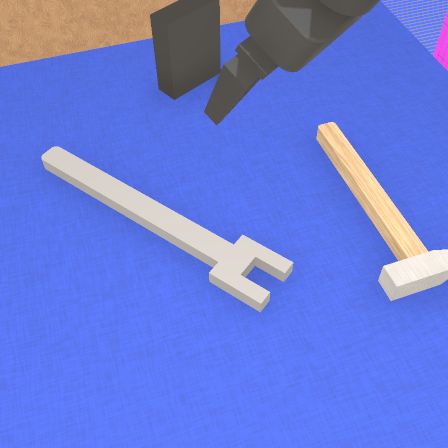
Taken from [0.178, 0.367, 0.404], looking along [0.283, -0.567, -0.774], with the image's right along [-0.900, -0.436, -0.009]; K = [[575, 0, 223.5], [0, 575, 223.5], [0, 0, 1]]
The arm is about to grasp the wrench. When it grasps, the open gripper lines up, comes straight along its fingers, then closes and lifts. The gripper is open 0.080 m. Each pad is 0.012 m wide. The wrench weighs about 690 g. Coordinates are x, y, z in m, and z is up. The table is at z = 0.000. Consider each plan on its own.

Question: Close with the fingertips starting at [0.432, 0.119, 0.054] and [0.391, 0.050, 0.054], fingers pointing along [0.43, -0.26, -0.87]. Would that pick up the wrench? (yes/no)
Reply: no

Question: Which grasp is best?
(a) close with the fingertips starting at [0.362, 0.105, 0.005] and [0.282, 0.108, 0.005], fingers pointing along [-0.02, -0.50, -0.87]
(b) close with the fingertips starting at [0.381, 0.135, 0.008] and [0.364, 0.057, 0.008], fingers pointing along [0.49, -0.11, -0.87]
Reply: (b)
